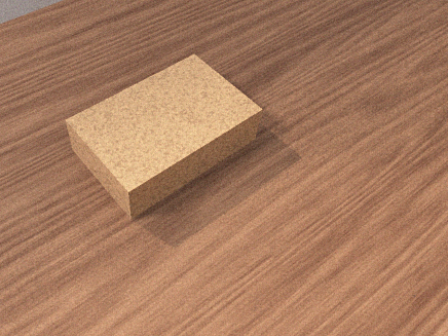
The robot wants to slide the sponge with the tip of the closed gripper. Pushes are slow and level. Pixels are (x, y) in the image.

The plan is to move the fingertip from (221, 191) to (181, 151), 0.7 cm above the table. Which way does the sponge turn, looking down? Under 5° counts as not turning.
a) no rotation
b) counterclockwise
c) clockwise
a
